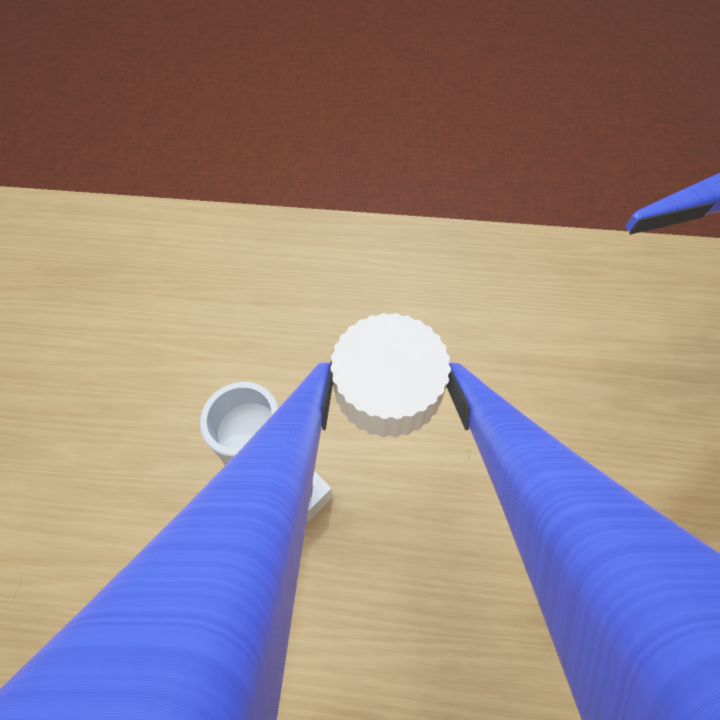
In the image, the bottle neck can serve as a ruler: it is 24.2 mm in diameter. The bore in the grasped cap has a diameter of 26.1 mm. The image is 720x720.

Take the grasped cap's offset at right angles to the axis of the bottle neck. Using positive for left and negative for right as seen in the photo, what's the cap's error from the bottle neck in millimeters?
-43.9 mm
